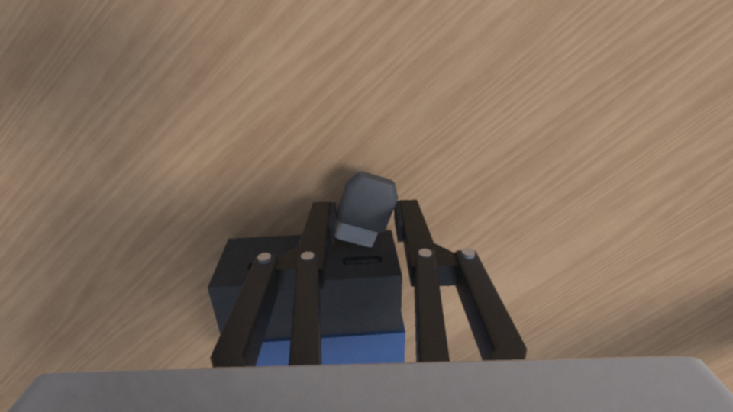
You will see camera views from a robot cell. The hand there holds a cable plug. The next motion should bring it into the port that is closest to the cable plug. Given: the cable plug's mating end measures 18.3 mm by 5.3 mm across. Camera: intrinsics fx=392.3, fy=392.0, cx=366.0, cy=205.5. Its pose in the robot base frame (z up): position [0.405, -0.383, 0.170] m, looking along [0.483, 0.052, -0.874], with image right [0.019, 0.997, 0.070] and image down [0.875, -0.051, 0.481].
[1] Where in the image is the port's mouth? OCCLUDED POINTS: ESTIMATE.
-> (362, 260)
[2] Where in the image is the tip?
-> (354, 240)
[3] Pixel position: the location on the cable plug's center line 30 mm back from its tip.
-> (374, 184)
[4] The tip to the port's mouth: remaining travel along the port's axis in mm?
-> 5.0 mm
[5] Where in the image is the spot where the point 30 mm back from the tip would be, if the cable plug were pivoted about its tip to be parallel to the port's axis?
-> (351, 182)
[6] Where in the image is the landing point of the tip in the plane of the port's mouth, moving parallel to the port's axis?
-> (354, 249)
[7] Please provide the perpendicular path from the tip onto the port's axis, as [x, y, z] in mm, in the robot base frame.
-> [0.0, 3.1, 8.8]
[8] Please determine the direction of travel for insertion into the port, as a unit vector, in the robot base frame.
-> [1.00, 0.00, 0.00]
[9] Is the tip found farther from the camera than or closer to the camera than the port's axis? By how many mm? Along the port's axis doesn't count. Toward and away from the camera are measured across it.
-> farther, 8.7 mm
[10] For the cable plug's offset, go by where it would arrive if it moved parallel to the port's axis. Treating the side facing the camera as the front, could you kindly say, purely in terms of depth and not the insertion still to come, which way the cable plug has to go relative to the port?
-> Toward the front
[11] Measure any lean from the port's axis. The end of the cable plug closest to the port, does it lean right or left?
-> It leans left.
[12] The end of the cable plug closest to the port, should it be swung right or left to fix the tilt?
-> It should be swung right.
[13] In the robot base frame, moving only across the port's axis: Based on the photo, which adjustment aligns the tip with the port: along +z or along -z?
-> +z
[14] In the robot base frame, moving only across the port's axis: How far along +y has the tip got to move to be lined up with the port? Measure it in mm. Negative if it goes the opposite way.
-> 3.1
